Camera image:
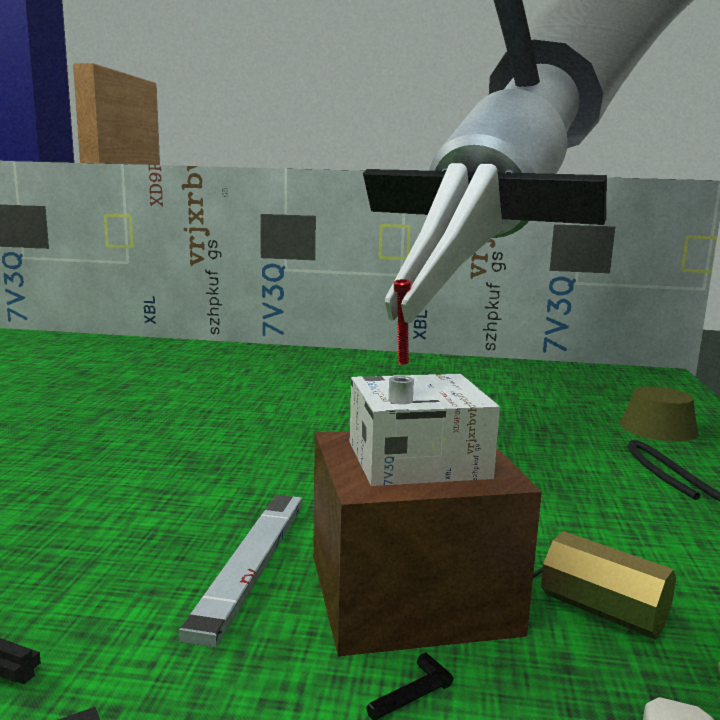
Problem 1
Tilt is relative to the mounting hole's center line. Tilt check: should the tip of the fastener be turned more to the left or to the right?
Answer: left

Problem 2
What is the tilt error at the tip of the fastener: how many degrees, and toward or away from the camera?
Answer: 7° away from the camera
